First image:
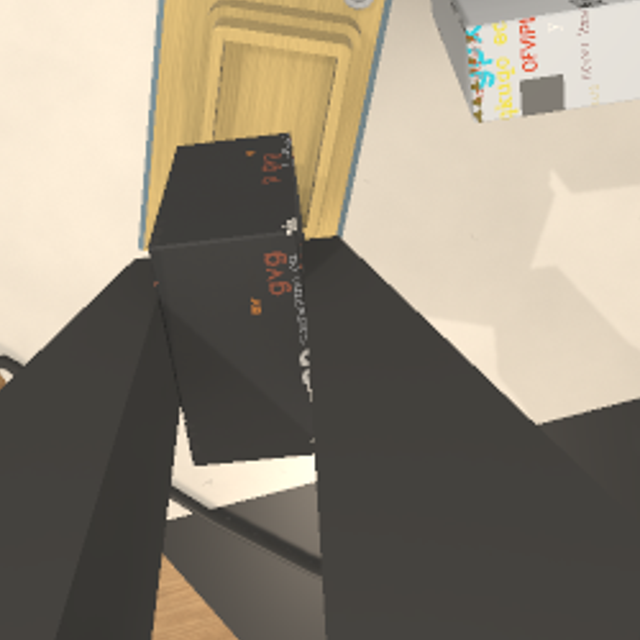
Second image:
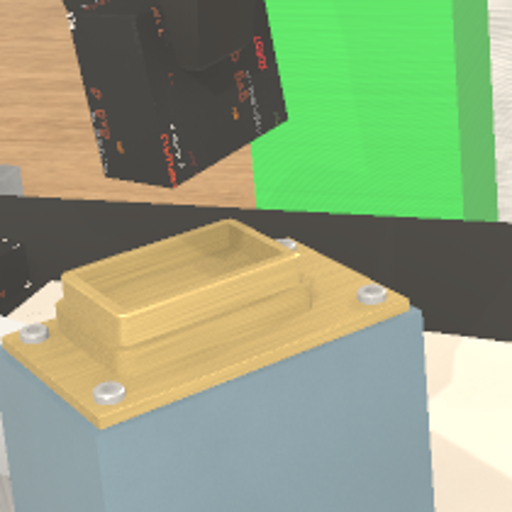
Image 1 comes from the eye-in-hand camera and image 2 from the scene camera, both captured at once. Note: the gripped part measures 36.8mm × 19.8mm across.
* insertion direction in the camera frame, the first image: [0.07, -0.43, 0.90]
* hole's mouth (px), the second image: (179, 263)
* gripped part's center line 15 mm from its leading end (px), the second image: (183, 82)
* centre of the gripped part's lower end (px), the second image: (198, 148)
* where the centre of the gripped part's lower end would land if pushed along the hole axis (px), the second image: (209, 255)
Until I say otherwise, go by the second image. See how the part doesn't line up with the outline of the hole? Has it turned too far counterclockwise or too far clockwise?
counterclockwise
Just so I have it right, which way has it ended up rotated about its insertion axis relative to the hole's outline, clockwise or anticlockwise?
Anticlockwise
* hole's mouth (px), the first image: (267, 139)
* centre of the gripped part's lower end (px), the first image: (248, 232)
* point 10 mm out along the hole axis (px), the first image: (264, 162)
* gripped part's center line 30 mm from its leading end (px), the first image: (243, 329)
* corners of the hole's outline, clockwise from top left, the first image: (223, 40), (338, 57), (306, 228), (203, 212)
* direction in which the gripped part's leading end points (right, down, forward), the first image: [0.02, -0.35, 0.94]
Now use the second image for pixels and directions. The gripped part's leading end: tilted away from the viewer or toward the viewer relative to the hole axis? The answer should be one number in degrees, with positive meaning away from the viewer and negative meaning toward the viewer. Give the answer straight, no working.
0.4
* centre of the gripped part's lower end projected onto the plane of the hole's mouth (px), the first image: (258, 168)
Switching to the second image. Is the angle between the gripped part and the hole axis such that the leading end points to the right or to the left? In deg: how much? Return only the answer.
right, 6.0 deg
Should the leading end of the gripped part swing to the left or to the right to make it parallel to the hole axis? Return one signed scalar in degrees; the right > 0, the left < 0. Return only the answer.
-6.0
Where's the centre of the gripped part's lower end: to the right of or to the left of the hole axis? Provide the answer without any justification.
right
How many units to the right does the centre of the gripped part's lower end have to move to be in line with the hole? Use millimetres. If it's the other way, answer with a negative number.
-6.6
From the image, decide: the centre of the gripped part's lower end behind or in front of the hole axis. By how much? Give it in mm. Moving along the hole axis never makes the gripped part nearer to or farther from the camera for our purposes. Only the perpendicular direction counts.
behind, 2.7 mm
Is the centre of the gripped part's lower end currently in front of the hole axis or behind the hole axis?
behind
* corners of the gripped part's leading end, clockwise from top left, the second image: (105, 178), (220, 112), (288, 120), (173, 189)
